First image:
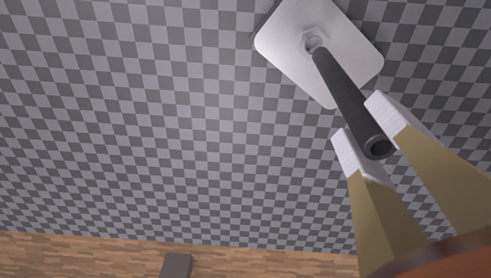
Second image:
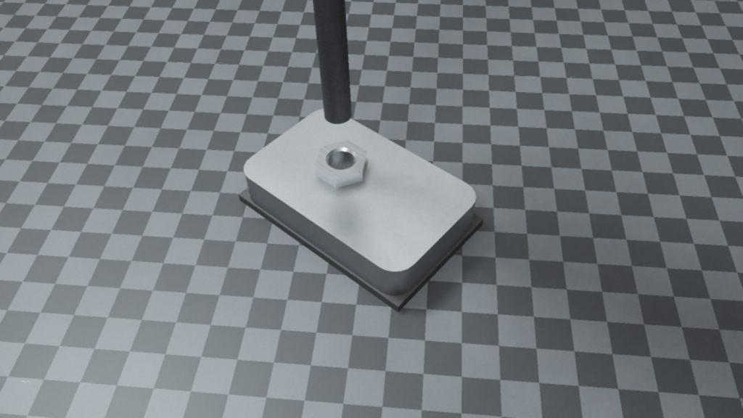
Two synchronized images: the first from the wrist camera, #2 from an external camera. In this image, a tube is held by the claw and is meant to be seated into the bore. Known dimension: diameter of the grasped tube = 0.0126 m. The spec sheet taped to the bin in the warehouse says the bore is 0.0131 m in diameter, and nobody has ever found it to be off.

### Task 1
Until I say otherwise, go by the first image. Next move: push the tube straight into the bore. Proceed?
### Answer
Yes. It's lined up and straight, so slide it straight in.

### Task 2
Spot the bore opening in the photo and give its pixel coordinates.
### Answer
(313, 45)

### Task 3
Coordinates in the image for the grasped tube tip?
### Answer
(320, 55)

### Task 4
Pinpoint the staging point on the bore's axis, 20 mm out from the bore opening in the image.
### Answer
(318, 52)

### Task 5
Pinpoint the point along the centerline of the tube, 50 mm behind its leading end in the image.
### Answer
(337, 81)

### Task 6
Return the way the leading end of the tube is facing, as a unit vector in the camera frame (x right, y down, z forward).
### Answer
[0.04, -0.59, 0.81]

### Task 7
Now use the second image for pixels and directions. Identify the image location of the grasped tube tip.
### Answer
(338, 115)

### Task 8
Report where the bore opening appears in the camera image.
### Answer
(341, 158)

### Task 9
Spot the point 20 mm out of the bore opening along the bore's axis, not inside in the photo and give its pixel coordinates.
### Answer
(339, 127)

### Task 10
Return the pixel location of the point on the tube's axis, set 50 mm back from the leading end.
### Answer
(330, 17)

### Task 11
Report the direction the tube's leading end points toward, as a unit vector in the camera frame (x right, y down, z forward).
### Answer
[0.02, 0.66, 0.75]

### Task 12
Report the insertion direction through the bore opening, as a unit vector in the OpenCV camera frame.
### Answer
[0.02, 0.66, 0.75]

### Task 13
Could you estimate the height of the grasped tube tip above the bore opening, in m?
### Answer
0.0275 m

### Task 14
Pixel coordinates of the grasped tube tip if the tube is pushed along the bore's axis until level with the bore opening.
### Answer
(341, 158)

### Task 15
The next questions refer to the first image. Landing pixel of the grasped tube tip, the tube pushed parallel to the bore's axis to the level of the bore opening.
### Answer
(313, 45)
